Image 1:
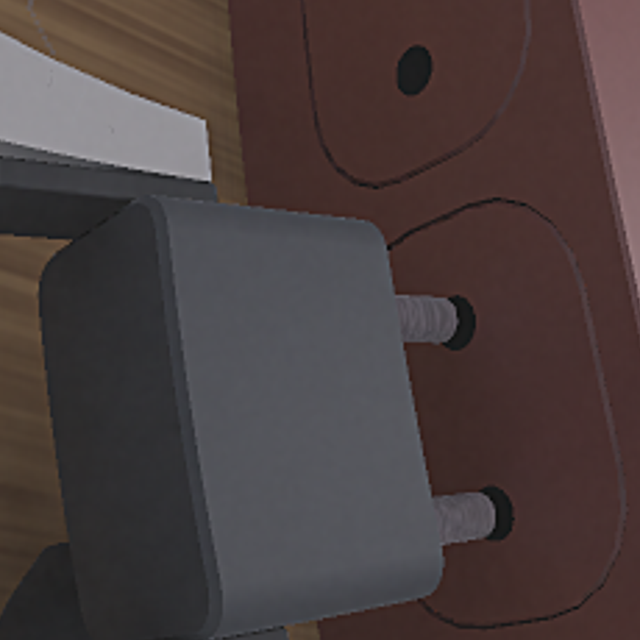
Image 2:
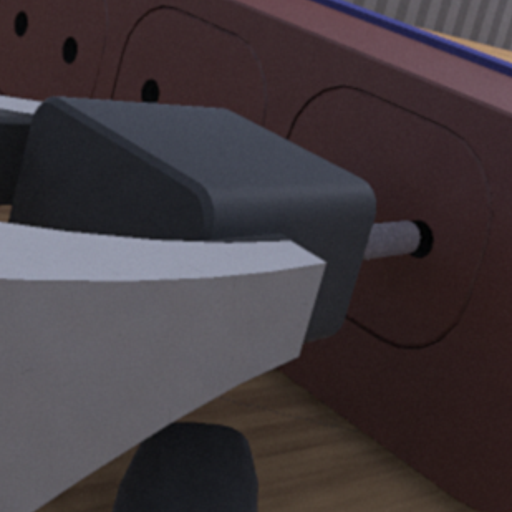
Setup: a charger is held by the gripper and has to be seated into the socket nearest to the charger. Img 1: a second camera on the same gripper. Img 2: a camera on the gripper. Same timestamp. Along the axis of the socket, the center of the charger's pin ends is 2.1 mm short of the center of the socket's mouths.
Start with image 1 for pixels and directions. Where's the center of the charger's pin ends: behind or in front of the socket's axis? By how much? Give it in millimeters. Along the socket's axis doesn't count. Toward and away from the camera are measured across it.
In front, 0.5 mm

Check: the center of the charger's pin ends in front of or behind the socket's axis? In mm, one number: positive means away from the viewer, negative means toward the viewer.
-0.5

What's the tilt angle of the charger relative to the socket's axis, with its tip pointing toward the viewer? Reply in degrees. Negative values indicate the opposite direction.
0
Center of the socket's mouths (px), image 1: (473,417)
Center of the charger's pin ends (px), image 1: (462,416)
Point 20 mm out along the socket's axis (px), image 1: (316,426)
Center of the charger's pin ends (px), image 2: (360,210)
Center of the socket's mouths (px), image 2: (370,213)
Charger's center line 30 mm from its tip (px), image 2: (172,224)
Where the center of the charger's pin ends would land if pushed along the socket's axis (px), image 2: (371,209)
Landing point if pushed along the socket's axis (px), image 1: (477,415)
